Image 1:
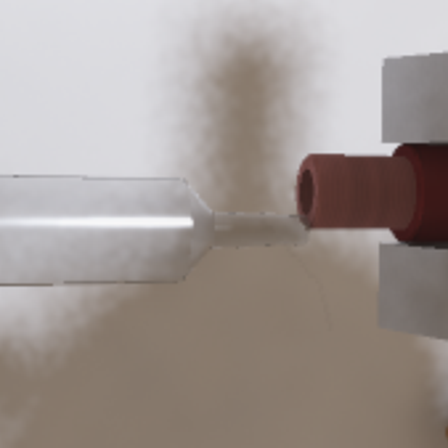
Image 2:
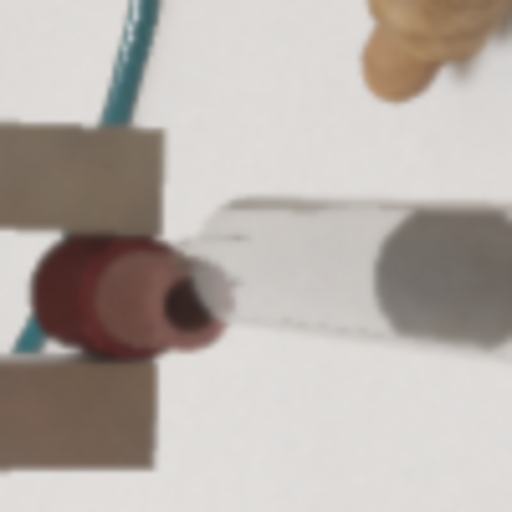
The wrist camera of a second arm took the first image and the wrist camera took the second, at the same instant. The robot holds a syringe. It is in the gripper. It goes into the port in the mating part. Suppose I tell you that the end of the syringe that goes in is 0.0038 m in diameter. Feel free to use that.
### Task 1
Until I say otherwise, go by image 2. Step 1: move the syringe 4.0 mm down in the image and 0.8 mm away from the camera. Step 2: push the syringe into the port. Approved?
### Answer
Yes. It's already straight, so go ahead.
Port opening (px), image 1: x=306, y=191
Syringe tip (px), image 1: x=305, y=230
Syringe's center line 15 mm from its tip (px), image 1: x=159, y=230
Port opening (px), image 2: x=191, y=304
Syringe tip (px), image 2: x=188, y=256
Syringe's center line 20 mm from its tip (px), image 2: x=296, y=265
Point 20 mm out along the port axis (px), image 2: x=296, y=318
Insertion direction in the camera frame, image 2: [-0.62, -0.02, 0.79]
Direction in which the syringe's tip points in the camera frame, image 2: [-0.63, -0.02, 0.78]
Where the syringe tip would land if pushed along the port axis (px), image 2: x=187, y=256
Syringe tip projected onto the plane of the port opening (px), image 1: x=306, y=230

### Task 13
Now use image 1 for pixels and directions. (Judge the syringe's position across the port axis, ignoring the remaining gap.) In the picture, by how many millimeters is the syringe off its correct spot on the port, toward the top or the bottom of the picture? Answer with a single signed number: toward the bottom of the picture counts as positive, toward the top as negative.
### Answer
+4.1 mm

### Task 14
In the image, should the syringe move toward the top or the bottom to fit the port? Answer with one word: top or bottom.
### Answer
top
